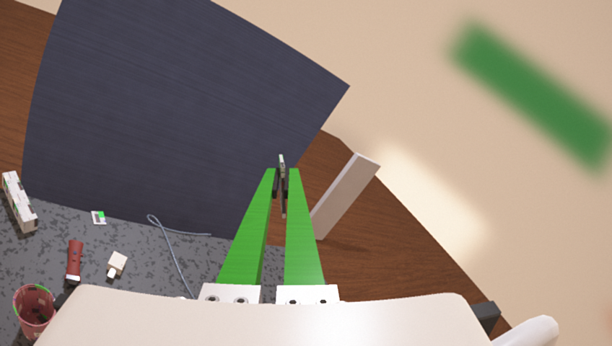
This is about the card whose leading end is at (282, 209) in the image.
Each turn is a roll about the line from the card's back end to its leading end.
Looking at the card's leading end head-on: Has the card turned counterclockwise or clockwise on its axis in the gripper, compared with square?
Clockwise

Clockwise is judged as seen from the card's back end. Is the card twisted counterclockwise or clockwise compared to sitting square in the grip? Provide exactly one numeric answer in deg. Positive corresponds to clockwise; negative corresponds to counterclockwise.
-6

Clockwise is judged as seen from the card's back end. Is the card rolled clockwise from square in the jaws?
No
